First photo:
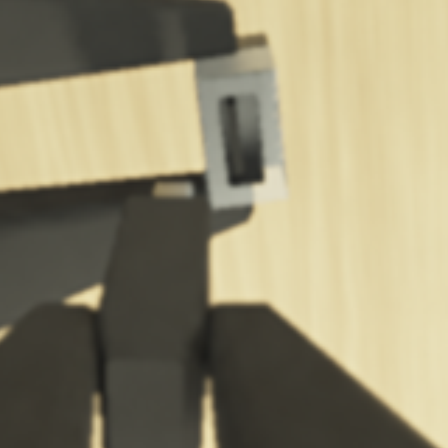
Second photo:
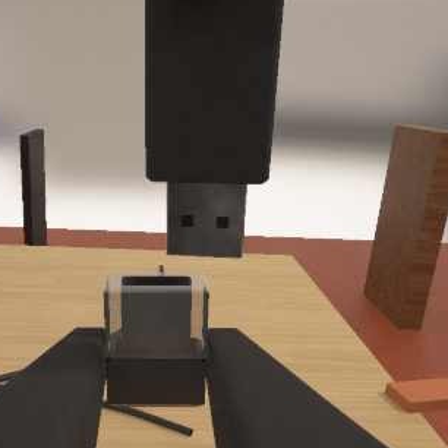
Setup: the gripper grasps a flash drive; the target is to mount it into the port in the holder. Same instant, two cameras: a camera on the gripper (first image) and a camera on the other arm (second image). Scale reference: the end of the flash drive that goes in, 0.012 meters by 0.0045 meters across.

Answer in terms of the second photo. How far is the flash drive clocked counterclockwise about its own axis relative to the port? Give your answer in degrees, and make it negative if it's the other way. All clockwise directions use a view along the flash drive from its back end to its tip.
-8
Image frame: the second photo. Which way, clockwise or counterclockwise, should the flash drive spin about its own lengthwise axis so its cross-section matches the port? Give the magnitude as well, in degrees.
8 degrees counterclockwise
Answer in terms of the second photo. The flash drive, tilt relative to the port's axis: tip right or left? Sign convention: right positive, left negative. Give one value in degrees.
0
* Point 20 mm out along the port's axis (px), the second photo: (156,168)
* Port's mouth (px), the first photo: (242,141)
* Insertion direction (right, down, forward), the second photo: [0.01, 0.93, 0.37]
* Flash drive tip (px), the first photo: (174,225)
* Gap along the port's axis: 8.1 mm
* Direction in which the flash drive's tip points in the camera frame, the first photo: [0.08, -0.45, 0.89]
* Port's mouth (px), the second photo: (156,280)
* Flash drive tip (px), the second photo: (204,252)
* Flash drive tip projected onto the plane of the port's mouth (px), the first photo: (175,204)
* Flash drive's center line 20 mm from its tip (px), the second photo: (209,121)
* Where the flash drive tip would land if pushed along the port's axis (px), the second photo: (202,300)
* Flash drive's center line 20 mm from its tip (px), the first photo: (164,292)
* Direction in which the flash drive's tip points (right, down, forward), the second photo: [0.01, 0.91, 0.40]
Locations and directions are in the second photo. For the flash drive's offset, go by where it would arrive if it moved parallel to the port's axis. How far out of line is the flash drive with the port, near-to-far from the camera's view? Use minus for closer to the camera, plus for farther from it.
-9.7 mm
